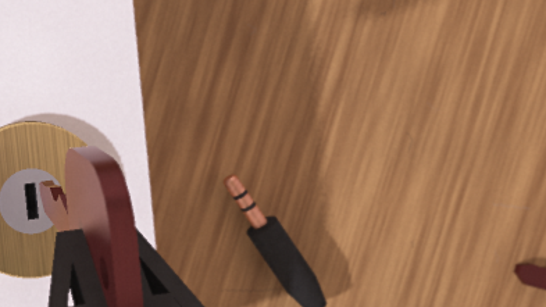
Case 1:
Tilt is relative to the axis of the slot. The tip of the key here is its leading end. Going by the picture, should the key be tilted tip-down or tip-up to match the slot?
tip-down

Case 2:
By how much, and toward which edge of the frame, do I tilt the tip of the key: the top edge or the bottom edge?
3° toward the bottom edge

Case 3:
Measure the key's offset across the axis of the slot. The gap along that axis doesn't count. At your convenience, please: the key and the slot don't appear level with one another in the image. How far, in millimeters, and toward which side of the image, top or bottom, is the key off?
Toward the top, 4.9 mm

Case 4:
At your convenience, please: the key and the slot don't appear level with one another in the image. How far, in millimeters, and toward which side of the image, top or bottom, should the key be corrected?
Toward the bottom, 4.9 mm

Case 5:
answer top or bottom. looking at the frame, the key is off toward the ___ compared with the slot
top
